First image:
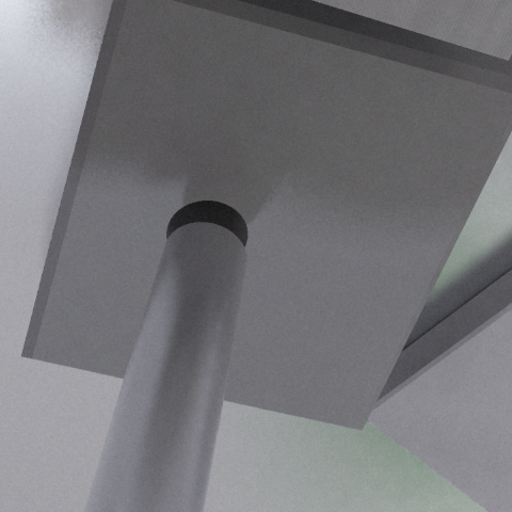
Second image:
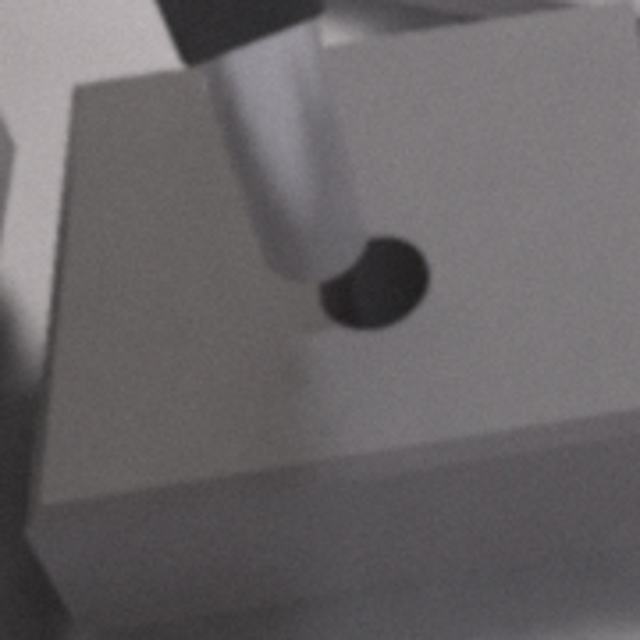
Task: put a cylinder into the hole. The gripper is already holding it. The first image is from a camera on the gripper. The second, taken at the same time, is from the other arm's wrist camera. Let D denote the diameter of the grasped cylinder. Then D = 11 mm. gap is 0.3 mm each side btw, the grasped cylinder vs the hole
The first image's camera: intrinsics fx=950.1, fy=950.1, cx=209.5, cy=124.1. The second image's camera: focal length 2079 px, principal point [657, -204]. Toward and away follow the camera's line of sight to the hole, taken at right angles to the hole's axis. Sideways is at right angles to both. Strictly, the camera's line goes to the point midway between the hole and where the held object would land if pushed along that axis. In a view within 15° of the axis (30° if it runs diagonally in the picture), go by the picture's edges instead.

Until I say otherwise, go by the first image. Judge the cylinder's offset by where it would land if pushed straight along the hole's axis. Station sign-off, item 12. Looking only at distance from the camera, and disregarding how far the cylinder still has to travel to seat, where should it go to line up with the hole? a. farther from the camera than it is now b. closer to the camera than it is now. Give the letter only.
a
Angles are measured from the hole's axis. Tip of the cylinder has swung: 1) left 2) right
2
